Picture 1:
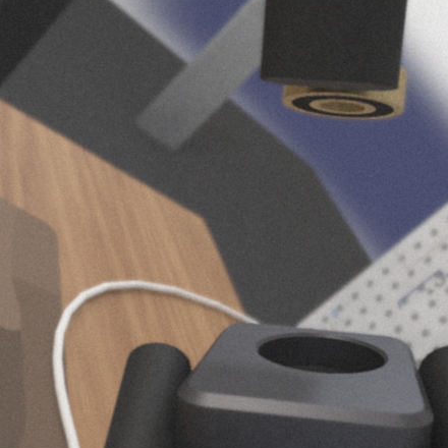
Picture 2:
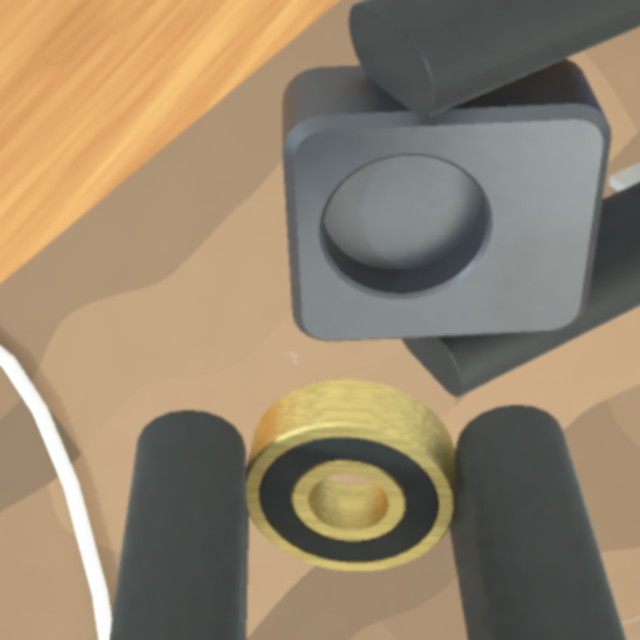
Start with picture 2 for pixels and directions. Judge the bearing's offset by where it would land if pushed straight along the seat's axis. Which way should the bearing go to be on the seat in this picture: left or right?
right
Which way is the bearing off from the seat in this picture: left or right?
left
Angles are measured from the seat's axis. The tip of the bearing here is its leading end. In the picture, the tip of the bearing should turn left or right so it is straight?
left
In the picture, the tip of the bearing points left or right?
right
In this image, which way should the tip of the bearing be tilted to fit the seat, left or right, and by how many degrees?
Left, 7 degrees
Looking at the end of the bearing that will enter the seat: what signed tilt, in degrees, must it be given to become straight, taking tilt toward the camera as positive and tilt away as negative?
2°
